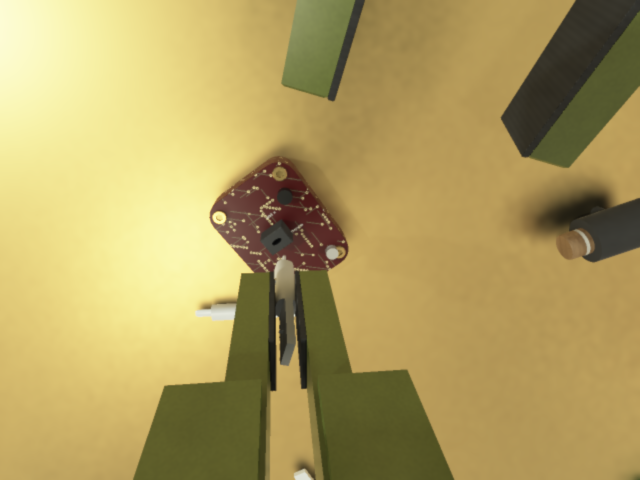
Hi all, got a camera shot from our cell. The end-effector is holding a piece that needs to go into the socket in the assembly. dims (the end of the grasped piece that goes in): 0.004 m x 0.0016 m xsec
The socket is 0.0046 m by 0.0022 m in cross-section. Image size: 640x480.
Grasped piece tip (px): [283, 258]
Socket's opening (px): [276, 241]
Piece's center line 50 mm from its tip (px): [287, 341]
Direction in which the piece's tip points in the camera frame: [-0.11, -0.43, 0.90]
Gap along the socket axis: 7.7 mm
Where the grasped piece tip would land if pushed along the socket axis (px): [283, 250]
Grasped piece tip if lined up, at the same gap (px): [276, 249]
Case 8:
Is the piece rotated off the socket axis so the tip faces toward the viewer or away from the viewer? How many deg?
Toward, 2 degrees
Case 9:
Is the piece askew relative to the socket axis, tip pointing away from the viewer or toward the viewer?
Toward
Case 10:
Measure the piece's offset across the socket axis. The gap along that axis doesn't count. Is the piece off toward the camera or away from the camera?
away from the camera
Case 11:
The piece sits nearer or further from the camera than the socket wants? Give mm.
Further, 3.9 mm.
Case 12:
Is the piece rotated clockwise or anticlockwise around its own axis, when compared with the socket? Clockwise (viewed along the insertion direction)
Anticlockwise
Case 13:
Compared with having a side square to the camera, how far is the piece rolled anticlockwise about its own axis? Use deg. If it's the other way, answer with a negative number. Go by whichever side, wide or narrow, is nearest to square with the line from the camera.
-16
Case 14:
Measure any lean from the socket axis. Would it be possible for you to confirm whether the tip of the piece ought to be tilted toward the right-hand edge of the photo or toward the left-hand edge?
It ought to be tilted toward the right-hand edge.
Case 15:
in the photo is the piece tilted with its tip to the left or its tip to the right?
left
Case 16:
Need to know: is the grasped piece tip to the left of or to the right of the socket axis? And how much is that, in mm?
Right, 3.0 mm
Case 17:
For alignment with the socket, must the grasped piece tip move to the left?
Yes
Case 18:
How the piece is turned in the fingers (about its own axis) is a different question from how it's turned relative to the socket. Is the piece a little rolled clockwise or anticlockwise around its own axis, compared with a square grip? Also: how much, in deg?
Clockwise, 15 degrees
